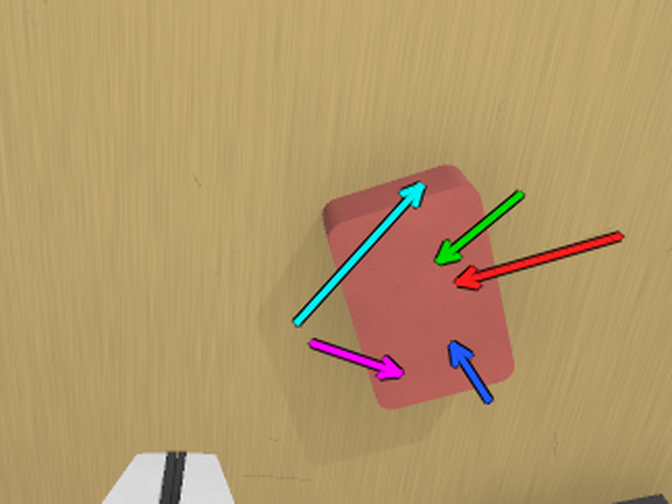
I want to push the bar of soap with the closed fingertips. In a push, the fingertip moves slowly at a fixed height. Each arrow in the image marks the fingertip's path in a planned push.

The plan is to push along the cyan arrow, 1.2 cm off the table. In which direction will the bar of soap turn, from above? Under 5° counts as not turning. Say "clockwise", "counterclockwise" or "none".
clockwise
